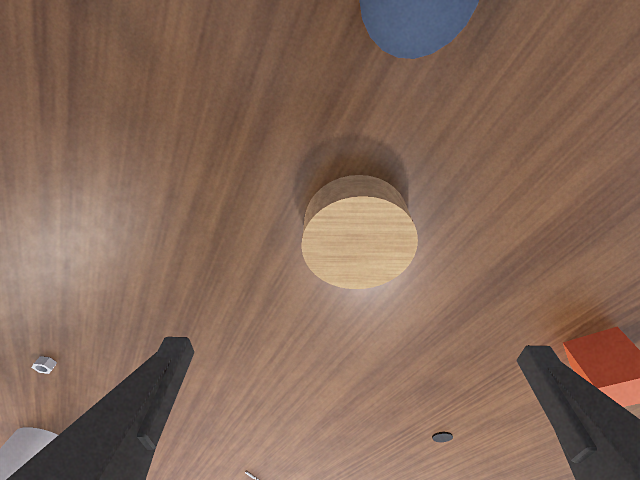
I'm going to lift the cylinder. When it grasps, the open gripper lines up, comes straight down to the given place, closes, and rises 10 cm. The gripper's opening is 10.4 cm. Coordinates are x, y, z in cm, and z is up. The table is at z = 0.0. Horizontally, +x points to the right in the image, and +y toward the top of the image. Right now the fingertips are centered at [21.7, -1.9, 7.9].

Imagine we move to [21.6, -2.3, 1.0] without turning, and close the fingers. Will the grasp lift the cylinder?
Yes.

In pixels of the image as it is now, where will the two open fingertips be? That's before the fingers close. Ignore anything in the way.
[243, 233] and [446, 237]

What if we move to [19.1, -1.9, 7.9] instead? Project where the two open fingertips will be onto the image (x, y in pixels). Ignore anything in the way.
[114, 343] and [438, 350]

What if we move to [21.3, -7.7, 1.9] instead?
[247, 317] and [423, 321]

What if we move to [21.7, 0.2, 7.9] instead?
[175, 300] and [547, 308]

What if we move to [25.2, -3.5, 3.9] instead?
[311, 292] and [540, 297]
